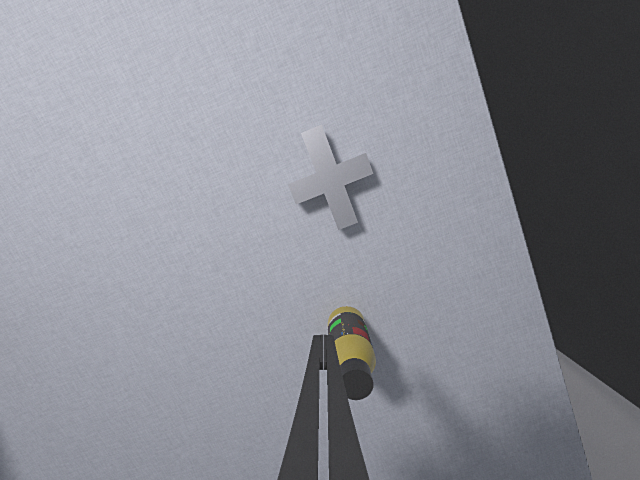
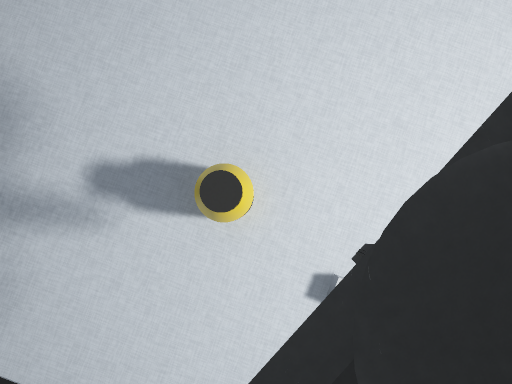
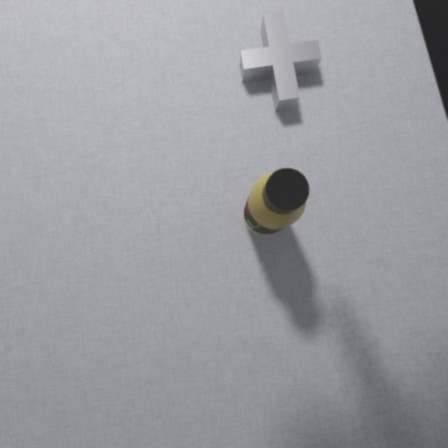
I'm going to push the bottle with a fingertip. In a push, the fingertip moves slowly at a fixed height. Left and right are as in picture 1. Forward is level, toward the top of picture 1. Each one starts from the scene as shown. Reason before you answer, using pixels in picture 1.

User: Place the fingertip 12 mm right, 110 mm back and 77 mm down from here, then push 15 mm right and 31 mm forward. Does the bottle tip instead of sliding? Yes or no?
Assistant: Center of mass: (349, 345)
Path: (336, 407) to (355, 375)
The push is 93 mm up, and the edge of the base is 21 mm past the center of mass.
Tipping takes table friction over about 0.2, and most tables have more.
Answer: Yes

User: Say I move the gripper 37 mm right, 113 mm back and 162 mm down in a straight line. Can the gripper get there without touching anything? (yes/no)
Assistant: Path of the gripper's tip: (323, 338) to (355, 353)
Height above the table: 170 mm to 8 mm
After 111 mm, a finger hits the bottle at (350, 350).
Answer: no

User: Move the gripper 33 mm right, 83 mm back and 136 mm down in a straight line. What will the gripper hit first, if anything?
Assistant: Path of the gripper's tip: (323, 338) to (354, 341)
Height above the table: 170 mm to 34 mm
After 115 mm, a finger hits the bottle at (350, 343).
Answer: The bottle
